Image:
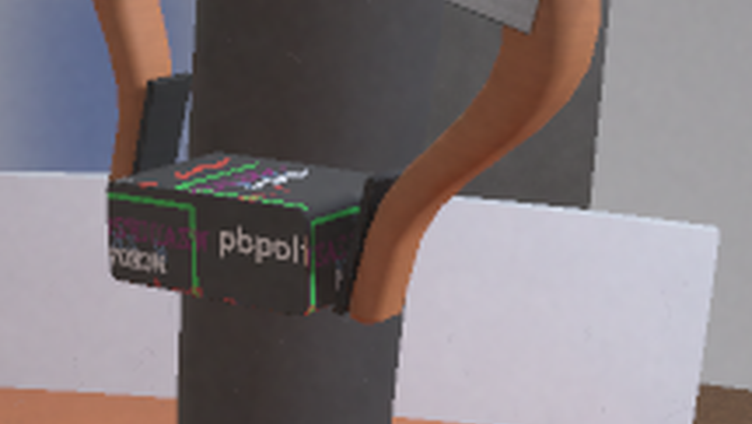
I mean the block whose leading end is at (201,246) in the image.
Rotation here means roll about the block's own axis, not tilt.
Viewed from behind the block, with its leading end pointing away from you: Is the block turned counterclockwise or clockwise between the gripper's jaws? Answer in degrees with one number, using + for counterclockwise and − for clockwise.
-15
